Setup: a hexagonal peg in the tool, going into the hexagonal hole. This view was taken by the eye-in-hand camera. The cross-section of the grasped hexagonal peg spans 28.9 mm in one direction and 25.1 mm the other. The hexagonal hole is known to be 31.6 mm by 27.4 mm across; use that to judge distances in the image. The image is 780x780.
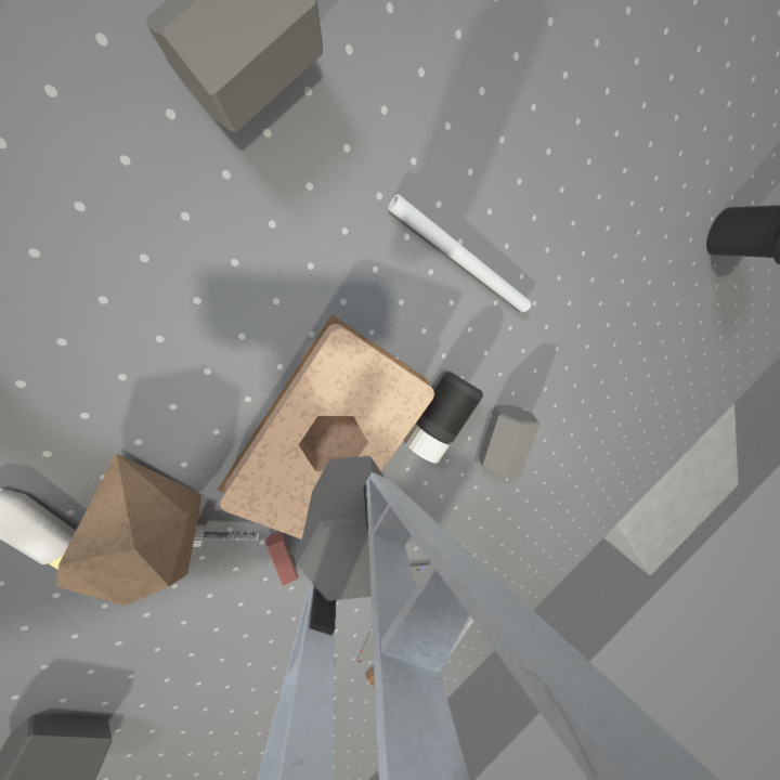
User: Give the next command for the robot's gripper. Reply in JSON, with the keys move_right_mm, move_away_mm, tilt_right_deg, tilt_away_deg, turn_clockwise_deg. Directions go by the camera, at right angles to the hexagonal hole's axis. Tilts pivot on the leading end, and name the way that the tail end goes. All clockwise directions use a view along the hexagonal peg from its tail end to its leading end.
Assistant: {"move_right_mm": -2.2, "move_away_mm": -2.7, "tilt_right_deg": 8, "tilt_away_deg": 6, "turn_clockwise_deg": 6}

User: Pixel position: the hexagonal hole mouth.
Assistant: (334, 443)

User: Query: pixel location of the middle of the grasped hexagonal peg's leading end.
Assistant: (351, 486)

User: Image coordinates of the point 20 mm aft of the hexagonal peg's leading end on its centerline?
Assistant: (351, 519)

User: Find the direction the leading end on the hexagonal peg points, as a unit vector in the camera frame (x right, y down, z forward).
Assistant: [-0.11, -0.24, 0.96]

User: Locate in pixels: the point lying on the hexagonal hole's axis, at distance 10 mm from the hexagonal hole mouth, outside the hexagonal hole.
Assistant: (337, 454)

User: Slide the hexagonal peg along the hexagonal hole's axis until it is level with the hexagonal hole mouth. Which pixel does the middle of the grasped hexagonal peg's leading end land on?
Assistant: (340, 447)
